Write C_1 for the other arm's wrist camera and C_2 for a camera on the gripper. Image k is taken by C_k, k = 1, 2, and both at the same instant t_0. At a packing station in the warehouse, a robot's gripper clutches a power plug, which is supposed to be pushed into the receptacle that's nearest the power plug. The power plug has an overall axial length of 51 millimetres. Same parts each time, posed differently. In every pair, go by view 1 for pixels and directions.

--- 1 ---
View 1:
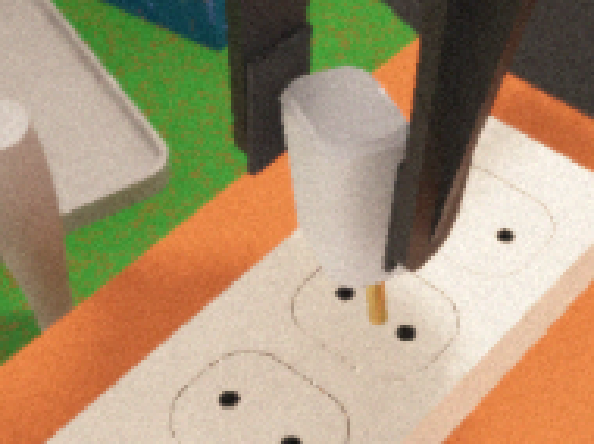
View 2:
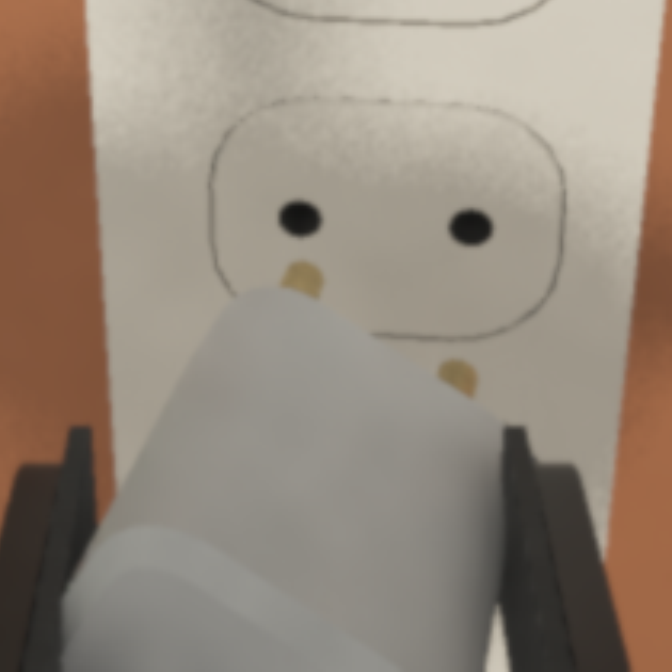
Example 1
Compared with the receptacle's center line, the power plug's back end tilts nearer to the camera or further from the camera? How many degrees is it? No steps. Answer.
Further, 9.4 degrees
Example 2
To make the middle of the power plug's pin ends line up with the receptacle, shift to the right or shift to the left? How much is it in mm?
Right, 3.0 mm
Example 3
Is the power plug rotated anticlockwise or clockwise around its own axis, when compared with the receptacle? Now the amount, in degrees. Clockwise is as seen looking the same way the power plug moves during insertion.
Clockwise, 28.3 degrees
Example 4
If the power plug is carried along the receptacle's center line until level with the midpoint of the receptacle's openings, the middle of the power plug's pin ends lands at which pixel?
(362, 325)
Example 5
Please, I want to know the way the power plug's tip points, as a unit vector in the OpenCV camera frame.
[0.04, 0.71, 0.71]
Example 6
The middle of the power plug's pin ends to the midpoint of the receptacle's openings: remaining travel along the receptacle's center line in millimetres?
11.4 mm

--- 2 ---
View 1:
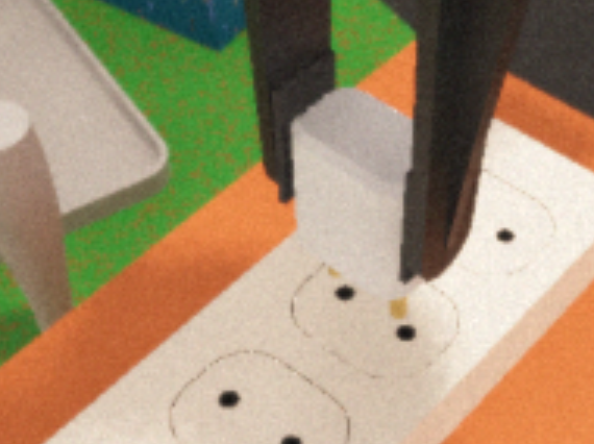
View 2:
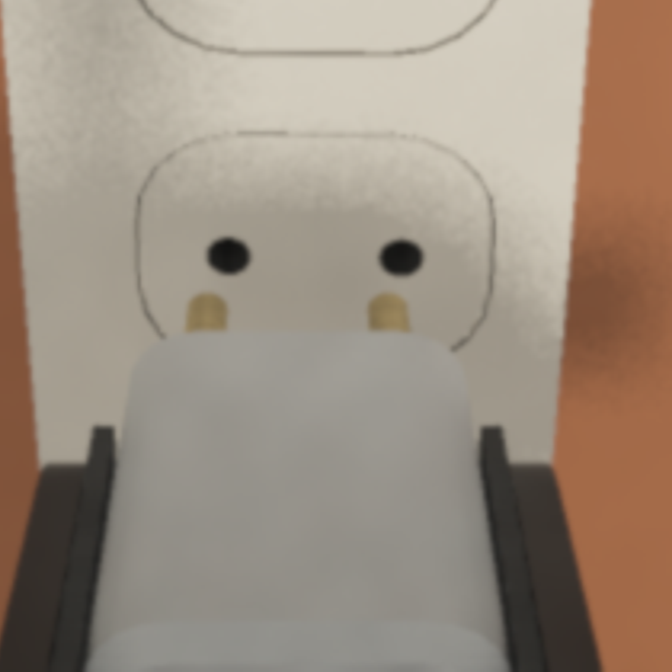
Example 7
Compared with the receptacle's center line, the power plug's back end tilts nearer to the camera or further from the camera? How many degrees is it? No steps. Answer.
Nearer, 0.9 degrees
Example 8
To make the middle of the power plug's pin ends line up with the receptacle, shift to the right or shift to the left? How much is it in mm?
Right, 2.0 mm
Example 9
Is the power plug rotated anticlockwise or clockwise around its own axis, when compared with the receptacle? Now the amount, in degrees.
0.0 degrees
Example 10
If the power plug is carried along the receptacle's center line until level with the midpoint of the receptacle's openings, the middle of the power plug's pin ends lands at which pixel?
(367, 311)
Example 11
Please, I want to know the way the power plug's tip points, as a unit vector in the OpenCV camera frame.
[-0.05, 0.57, 0.82]
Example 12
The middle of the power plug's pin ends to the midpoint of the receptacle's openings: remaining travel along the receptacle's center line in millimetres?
7.4 mm

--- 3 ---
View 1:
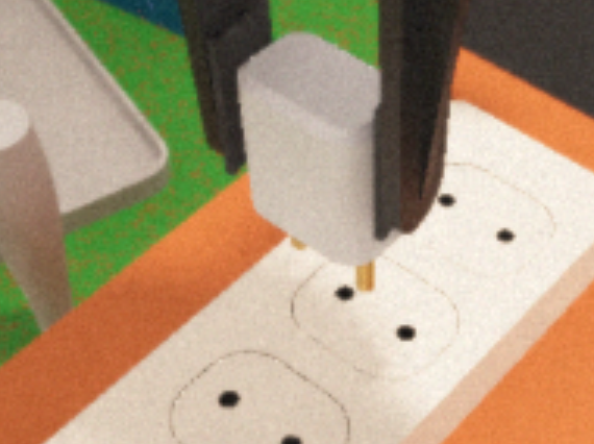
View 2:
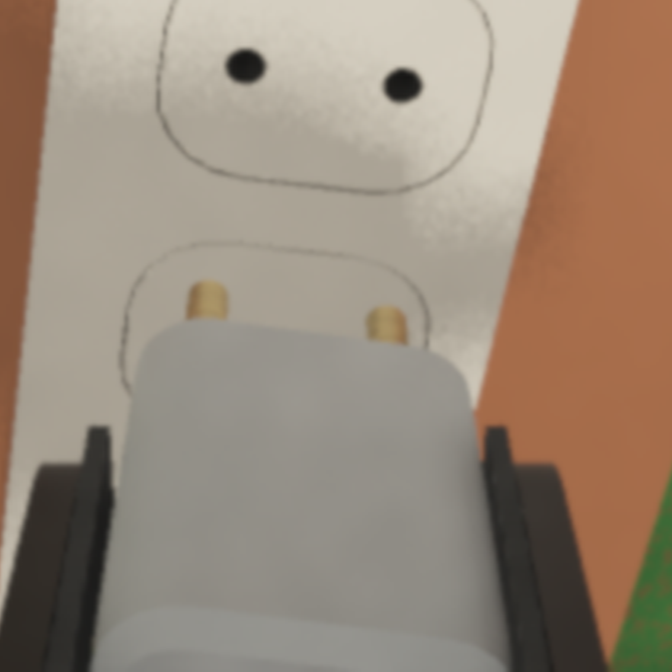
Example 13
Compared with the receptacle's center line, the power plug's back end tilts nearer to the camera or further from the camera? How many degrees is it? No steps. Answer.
Further, 1.0 degrees
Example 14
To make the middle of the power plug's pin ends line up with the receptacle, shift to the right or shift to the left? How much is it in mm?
Right, 9.7 mm
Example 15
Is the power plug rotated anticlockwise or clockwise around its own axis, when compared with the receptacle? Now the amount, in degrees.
Clockwise, 1.0 degrees
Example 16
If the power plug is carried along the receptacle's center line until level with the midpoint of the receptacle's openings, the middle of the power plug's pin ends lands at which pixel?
(334, 340)
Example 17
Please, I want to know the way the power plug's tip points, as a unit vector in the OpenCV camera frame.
[-0.03, 0.60, 0.80]
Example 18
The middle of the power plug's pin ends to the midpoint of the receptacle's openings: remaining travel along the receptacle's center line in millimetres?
27.5 mm

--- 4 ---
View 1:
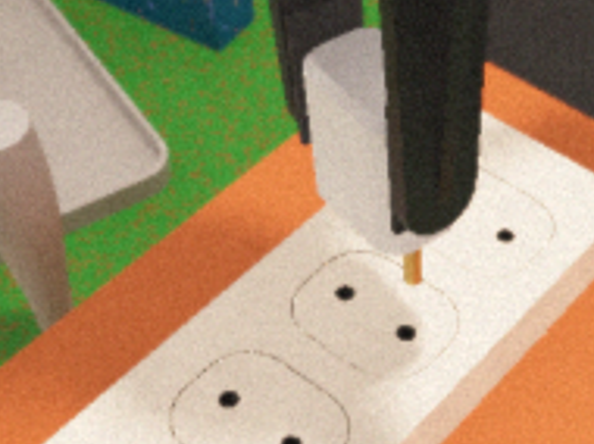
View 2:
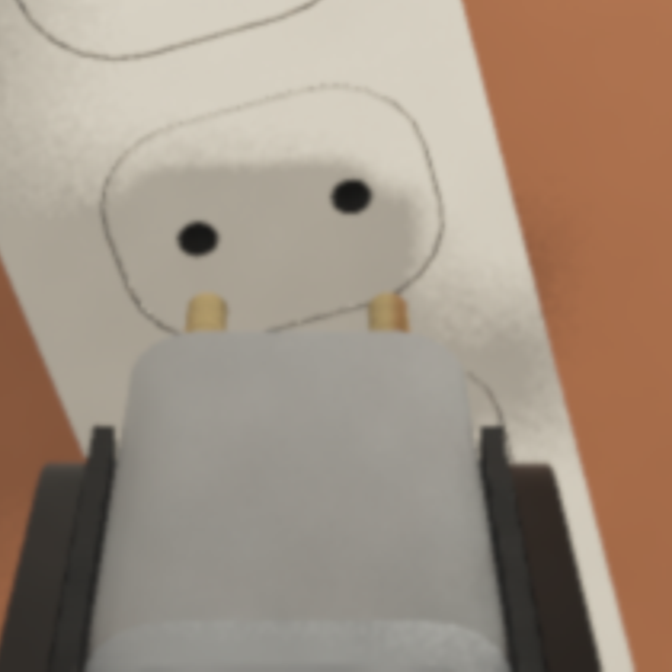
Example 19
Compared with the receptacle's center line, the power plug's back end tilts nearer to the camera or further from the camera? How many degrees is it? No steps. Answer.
Further, 2.8 degrees
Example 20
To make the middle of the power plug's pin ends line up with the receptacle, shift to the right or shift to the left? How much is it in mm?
Left, 2.7 mm
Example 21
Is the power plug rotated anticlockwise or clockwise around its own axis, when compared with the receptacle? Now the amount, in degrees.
Clockwise, 15.3 degrees
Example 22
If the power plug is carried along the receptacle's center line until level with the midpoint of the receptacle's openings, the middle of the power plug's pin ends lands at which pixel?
(386, 311)
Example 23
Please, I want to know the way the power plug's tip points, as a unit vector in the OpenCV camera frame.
[0.02, 0.62, 0.78]
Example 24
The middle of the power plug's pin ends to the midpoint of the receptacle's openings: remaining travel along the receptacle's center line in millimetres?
20.6 mm

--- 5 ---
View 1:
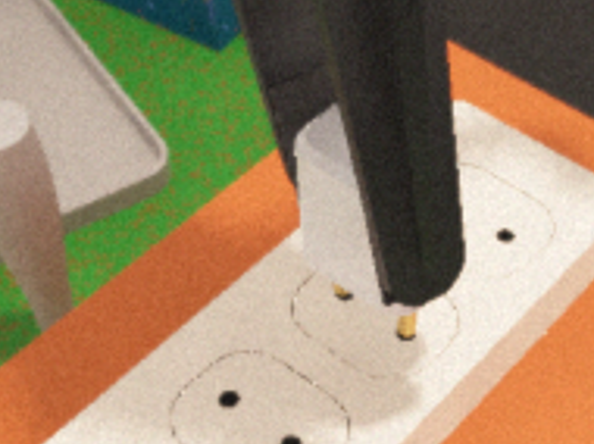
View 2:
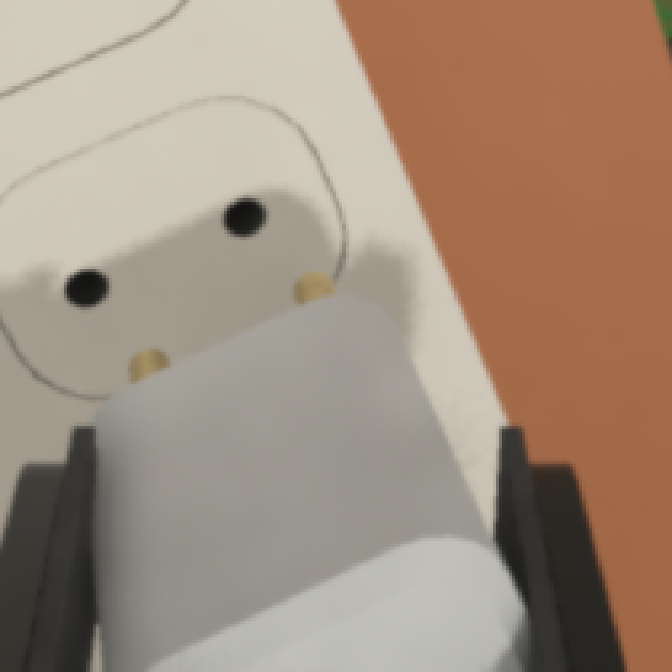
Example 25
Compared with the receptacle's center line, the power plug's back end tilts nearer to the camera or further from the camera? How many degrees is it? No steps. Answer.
0.0 degrees
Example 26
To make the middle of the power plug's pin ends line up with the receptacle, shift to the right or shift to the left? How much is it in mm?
Right, 0.2 mm
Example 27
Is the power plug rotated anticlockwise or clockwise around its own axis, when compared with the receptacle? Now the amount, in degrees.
Anticlockwise, 0.9 degrees
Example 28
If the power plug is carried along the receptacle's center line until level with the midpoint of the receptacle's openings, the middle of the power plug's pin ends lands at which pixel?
(374, 334)
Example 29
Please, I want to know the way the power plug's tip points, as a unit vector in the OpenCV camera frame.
[-0.04, 0.58, 0.81]
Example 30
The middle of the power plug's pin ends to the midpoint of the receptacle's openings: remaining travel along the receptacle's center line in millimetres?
9.9 mm

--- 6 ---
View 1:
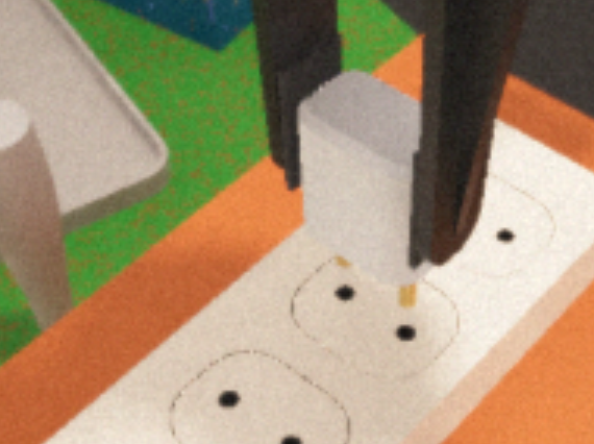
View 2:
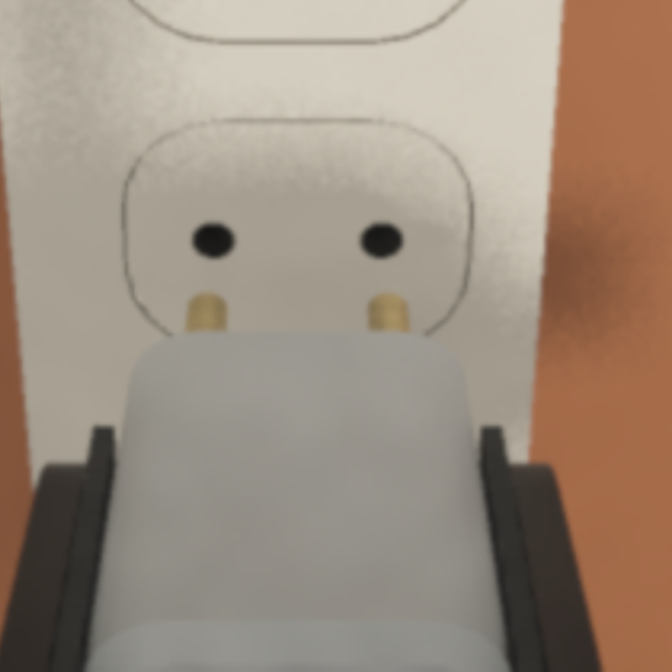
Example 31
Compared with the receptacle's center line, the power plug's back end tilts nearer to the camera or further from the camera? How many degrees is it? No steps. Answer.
0.0 degrees
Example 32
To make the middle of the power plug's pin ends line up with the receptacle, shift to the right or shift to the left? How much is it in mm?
0.0 mm
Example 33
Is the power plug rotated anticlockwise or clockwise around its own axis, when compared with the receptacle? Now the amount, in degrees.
0.0 degrees
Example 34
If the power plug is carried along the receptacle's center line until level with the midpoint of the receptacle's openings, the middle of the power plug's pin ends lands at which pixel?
(375, 312)
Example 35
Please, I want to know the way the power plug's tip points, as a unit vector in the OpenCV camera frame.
[-0.04, 0.58, 0.81]
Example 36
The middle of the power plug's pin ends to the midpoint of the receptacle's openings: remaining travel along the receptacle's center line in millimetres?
11.7 mm
